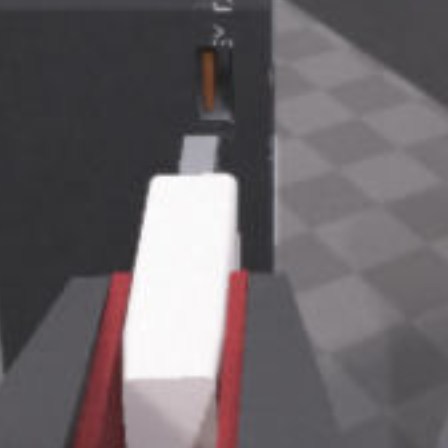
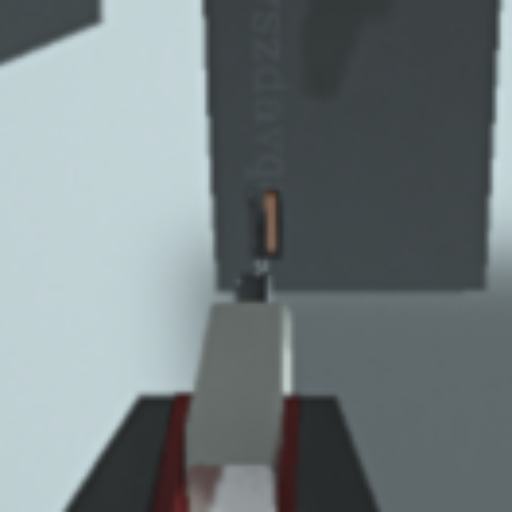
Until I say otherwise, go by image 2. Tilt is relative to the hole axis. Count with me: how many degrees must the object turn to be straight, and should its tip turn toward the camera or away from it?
2 degrees, toward the camera.
